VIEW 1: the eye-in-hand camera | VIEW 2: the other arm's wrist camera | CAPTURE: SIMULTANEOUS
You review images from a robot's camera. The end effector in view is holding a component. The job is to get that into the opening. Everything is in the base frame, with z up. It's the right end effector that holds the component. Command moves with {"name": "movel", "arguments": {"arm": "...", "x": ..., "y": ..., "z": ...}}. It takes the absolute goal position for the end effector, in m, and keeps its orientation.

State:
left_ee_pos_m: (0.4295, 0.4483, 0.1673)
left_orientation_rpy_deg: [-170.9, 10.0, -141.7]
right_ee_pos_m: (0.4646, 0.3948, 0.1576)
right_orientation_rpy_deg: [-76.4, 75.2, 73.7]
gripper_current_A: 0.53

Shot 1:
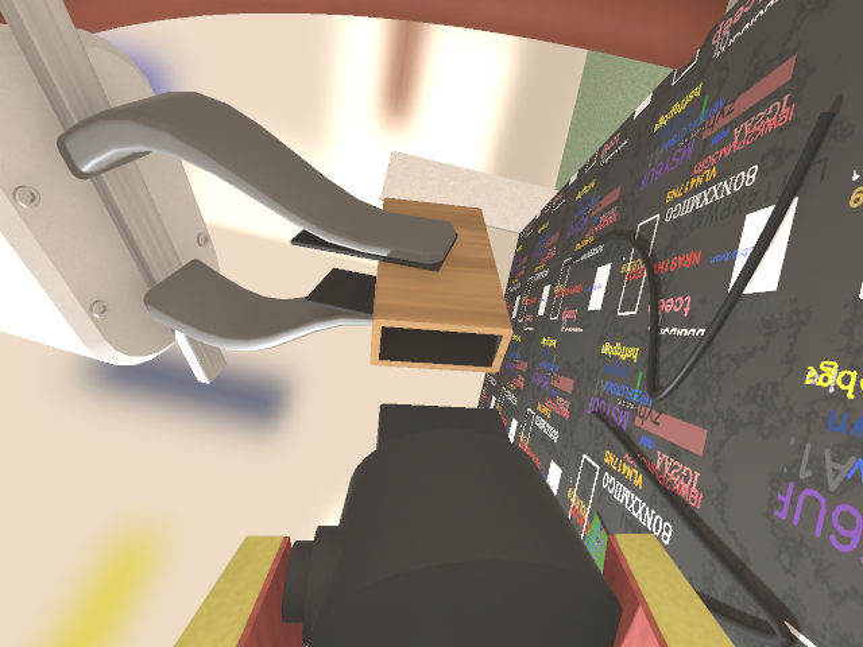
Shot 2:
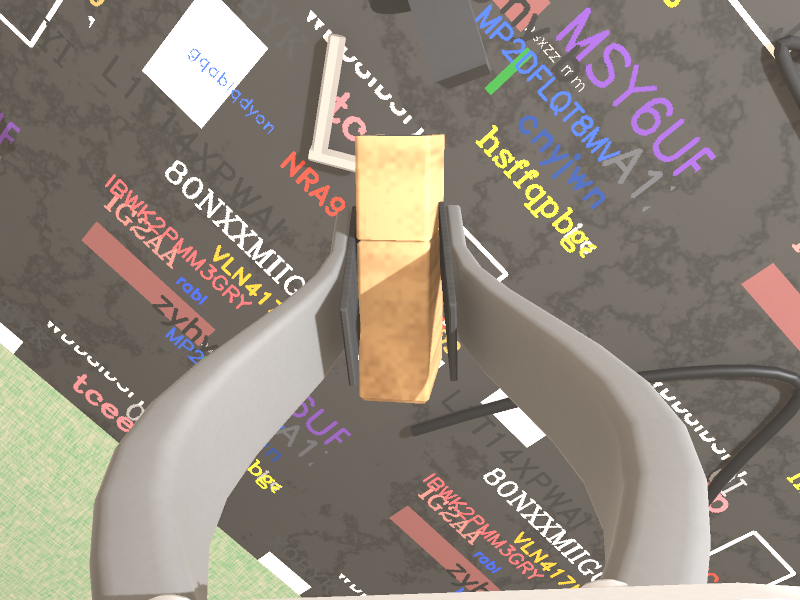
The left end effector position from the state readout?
(0.4295, 0.4483, 0.1673)

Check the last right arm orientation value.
[-76.4, 75.2, 73.7]

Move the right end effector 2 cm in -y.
{"name": "movel", "arguments": {"arm": "right", "x": 0.4646, "y": 0.3748, "z": 0.1576}}
